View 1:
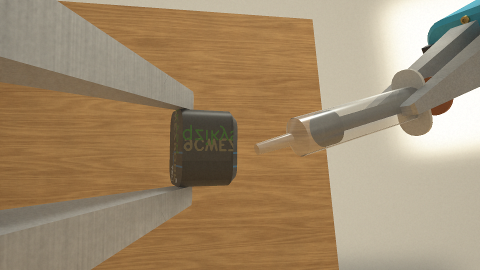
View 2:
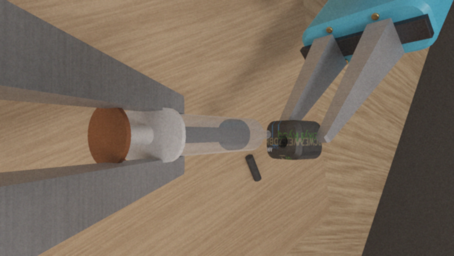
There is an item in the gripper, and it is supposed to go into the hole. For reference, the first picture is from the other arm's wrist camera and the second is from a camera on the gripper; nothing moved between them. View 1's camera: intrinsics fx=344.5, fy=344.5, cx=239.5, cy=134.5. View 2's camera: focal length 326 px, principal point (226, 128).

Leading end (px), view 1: (256, 149)
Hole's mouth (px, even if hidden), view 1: (228, 144)
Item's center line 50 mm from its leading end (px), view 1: (360, 118)
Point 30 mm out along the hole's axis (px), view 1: (299, 145)
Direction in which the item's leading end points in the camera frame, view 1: [-0.89, 0.25, -0.39]
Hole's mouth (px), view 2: (282, 141)
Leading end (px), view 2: (267, 134)
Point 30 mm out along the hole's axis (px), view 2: (240, 141)
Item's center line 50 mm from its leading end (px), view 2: (207, 134)
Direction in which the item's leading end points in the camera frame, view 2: [0.58, 0.01, 0.82]
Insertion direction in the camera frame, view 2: [0.78, 0.03, 0.63]
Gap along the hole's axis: 10 mm
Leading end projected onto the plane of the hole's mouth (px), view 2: (280, 134)
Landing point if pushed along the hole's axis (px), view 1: (231, 149)

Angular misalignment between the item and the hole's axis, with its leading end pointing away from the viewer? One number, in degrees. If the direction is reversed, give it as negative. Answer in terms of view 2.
+16

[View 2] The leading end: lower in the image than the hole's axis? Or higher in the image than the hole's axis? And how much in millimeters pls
Higher, 4 mm

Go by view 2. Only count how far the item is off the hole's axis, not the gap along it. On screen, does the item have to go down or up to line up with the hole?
Down

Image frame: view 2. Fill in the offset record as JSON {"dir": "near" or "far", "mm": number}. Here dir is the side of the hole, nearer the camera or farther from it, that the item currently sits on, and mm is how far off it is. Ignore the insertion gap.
{"dir": "far", "mm": 2}
